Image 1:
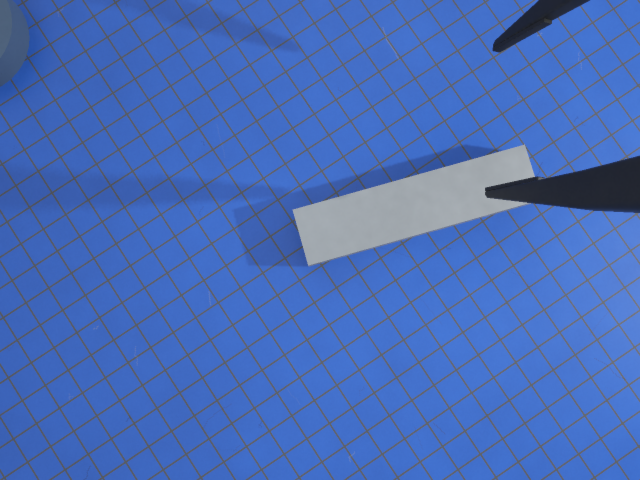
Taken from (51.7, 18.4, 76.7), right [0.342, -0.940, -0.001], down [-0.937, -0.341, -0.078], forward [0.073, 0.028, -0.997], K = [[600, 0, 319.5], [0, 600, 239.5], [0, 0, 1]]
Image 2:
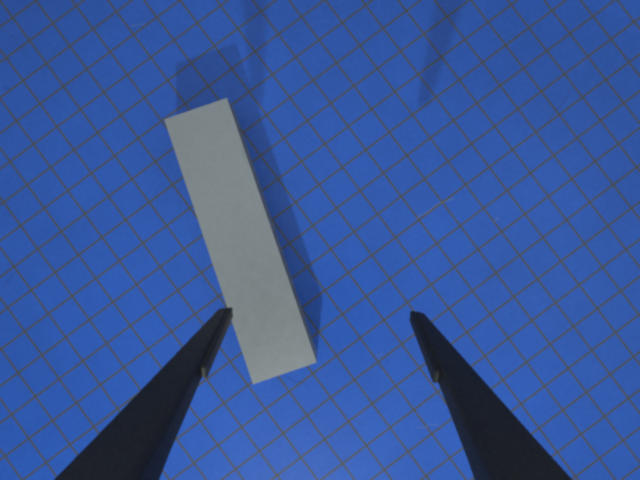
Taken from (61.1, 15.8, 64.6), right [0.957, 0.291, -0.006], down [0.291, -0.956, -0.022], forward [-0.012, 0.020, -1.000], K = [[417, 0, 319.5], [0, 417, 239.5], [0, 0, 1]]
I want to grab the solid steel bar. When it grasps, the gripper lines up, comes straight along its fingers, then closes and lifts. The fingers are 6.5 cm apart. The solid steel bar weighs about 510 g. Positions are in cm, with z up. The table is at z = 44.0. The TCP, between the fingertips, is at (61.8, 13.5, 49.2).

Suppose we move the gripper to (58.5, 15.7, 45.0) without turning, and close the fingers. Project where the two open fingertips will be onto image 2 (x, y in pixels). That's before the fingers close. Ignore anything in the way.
(199, 234) and (338, 237)

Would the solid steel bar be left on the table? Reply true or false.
false

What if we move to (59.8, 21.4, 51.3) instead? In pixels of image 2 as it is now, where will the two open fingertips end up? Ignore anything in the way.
(234, 70) and (436, 73)

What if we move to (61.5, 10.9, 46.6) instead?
(222, 359) and (373, 362)

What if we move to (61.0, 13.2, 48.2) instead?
(216, 309) and (382, 313)

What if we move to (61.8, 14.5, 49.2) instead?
(240, 285) and (417, 289)

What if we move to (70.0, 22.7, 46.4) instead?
(489, 155) and (638, 157)

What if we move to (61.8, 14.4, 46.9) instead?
(250, 283) and (404, 286)

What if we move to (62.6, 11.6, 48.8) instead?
(241, 365) and (414, 368)
